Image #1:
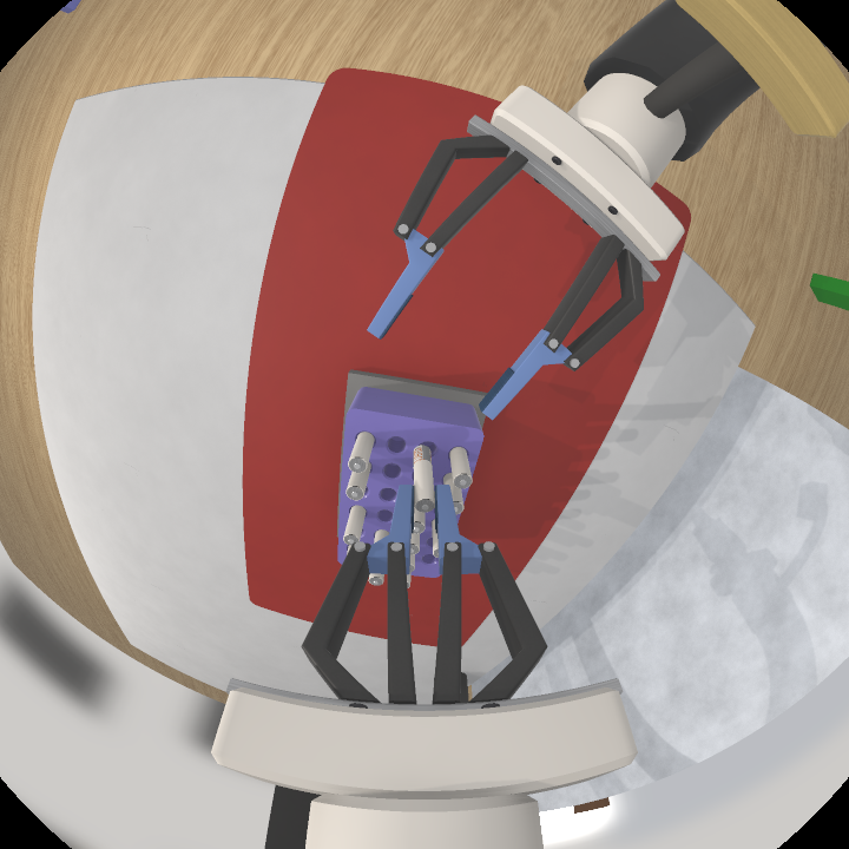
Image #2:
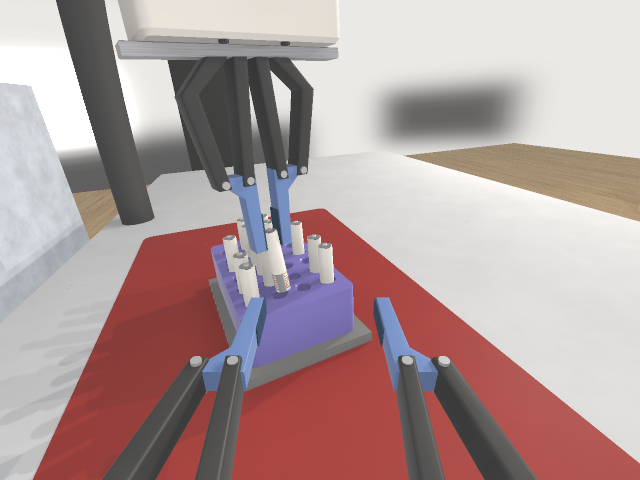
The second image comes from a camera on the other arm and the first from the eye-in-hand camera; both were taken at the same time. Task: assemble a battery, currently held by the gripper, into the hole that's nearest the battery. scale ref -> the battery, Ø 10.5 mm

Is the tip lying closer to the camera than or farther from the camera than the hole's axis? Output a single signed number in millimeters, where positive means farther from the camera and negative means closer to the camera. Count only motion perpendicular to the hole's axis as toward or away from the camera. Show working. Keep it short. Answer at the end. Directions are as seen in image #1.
Image #1: tip at (421, 451), hole at (427, 450)
Image #2: tip at (283, 289), hole at (279, 293)
Let g be the gap along the axis, d the offset away from image #1's camera, and s the offset to the right in image #1
s ≈ -3.5 mm
In image #1 it looks 0.5 mm out along the axis: 0.5 g + 0.87 d + 0.01 s = 0.5
In image #2 it looks 2.5 mm out along the axis: 0.85 g + 0.48 d - 0.22 s = 2.5
Solving: g = 2.5 mm, d = -0.8 mm
Answer: -0.8

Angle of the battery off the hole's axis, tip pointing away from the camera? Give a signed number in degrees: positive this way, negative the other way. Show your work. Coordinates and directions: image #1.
If it were straight, the battery would be seen about 30° from end-on
It's seen about 39° from end-on
Its tail end leans 39 - 30 = 9° farther from the camera, so its tip points closer to the camera
Answer: -9

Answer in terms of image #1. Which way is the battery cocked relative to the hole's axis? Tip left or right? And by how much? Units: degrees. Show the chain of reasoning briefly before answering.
Tip at (421, 451)
30 mm back along its center line: (423, 486)
If it were straight, that would be at (421, 480)
The difference has a component of 2.3 px right
At about 1.9 px/mm, that's 2.3 / 1.9 = 1.2 mm
Its tail end leans asin(1.2 / 30) = 2° that way, so its tip points left
Answer: left, 2°

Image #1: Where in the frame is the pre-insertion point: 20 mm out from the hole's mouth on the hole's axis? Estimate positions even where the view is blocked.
(428, 468)

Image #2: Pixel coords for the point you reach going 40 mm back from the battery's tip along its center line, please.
(270, 236)

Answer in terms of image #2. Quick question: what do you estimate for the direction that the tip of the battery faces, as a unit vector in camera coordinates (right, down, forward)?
[0.19, 0.94, 0.29]

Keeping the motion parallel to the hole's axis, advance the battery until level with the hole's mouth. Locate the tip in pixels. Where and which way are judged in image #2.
(283, 292)

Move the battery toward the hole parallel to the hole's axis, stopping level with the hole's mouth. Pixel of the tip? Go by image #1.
(422, 449)
